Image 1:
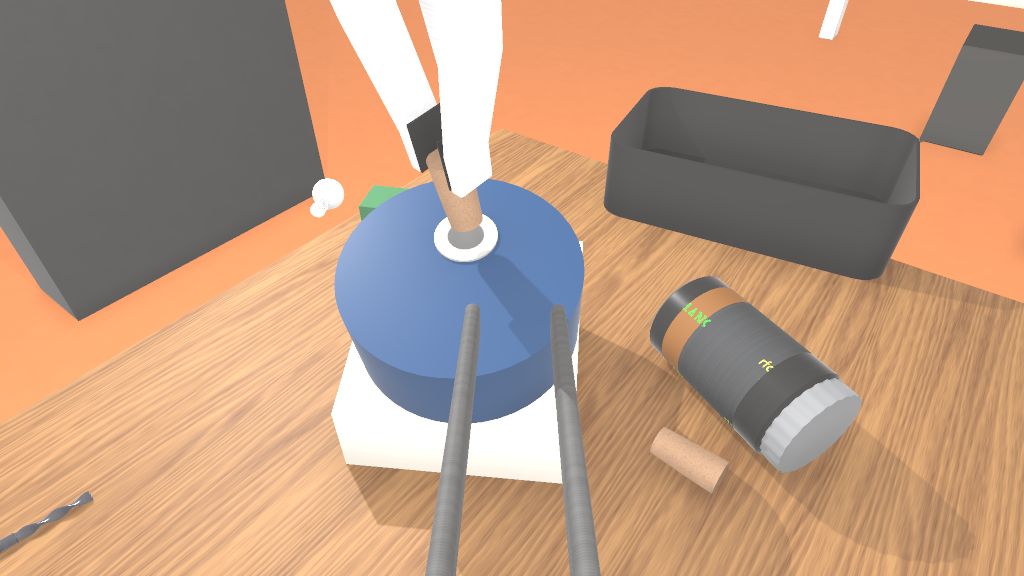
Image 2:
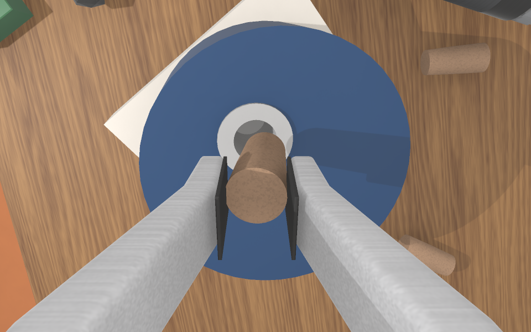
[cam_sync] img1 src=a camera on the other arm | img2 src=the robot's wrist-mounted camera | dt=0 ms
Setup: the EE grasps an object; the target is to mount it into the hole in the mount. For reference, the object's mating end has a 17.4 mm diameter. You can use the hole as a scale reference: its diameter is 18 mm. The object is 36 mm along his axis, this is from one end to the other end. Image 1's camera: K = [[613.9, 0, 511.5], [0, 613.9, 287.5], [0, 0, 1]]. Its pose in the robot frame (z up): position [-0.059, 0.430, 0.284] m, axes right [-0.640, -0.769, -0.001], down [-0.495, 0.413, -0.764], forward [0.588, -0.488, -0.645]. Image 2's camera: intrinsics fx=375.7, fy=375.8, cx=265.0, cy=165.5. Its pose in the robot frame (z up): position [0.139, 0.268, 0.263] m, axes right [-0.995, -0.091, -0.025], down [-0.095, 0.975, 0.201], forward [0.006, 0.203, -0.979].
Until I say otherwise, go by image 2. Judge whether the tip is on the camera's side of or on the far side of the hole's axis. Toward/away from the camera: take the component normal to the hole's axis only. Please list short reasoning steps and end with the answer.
Image 2: tip at (264, 151), hole at (255, 141)
Image 1: tip at (466, 220), hole at (465, 235)
Let g be the gap along the axis, d the offset away from image 2's camera, and s the offset to the right in image 2
s ≈ 2.0 mm
In image 2 it looks 5.0 mm out along the axis: 0.35 g + 0.94 d - 0.02 s = 5.0
In image 1 it looks 6.7 mm out along the axis: 0.65 g - 0.63 d - 0.43 s = 6.7
Solving: g = 12.4 mm, d = 0.8 mm
Final answer: Far side
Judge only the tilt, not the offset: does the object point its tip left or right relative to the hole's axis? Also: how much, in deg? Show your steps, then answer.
Tip at (264, 151)
30 mm back along its center line: (257, 186)
If it were straight, that would be at (277, 186)
The difference has a component of 19.2 px left
At about 3.23 px/mm, that's 19.2 / 3.23 = 5.9 mm
Its tail end leans asin(5.9 / 30) = 11° that way, so its tip points right
Final answer: 11° right
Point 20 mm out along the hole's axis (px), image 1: (461, 207)
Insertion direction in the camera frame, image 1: [0.03, 0.58, 0.82]
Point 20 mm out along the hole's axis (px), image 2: (261, 159)
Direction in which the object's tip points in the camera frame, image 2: [0.07, -0.40, 0.92]
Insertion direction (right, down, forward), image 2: [-0.14, -0.39, 0.91]
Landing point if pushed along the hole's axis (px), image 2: (260, 141)
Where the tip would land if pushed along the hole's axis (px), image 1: (468, 237)
